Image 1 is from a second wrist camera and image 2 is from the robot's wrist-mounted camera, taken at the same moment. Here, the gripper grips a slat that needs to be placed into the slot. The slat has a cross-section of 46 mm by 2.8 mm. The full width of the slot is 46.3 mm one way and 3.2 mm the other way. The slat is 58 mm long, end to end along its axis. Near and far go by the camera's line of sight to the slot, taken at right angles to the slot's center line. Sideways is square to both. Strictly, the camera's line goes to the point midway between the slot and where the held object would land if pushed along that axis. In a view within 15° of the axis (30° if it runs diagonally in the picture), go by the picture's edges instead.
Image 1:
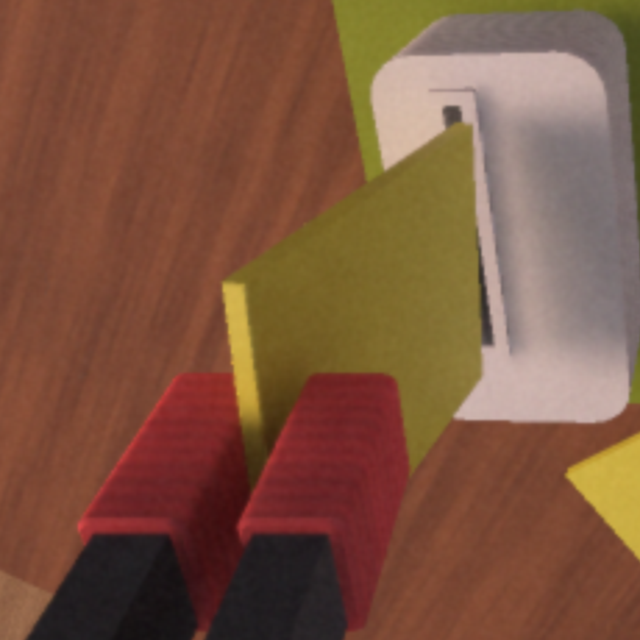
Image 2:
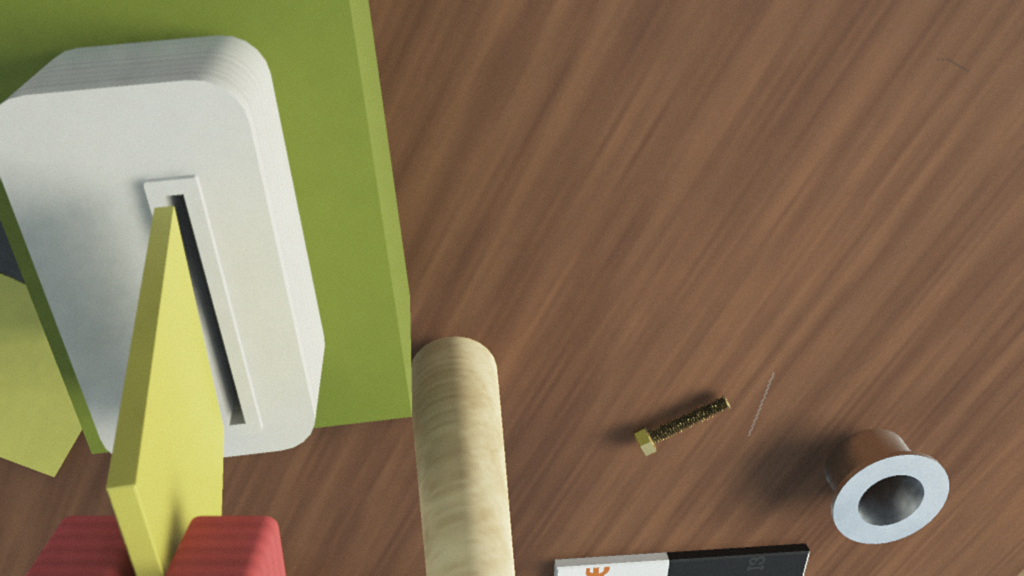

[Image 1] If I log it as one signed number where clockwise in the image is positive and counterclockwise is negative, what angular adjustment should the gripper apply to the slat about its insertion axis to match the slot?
-4°
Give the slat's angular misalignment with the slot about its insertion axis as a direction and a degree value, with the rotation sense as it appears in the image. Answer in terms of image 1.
clockwise 4 deg
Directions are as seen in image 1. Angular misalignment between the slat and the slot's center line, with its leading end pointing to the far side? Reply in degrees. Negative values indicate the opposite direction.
0
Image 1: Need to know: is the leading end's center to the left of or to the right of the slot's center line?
Right
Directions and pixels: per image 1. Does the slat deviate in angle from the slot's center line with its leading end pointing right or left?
Right
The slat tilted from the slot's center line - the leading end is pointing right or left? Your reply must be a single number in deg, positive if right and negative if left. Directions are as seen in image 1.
+9
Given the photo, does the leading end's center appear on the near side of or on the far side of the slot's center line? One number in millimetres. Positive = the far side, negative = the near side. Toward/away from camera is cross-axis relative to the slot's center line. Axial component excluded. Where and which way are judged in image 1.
+0.5
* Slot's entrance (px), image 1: (469, 233)
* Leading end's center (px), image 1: (470, 254)
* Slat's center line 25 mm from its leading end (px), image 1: (400, 326)
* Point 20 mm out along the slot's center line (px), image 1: (433, 295)
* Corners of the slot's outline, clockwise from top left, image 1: (441, 106), (460, 106), (495, 346), (478, 346)
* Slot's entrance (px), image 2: (207, 318)
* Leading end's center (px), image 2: (192, 327)
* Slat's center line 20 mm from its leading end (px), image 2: (185, 407)
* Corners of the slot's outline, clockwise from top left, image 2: (163, 196), (183, 194), (245, 423), (228, 425)
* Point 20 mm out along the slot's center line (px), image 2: (183, 388)
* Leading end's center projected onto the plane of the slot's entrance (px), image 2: (197, 312)
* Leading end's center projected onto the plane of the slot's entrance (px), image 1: (478, 240)
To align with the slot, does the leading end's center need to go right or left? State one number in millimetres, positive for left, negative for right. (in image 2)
-1.9
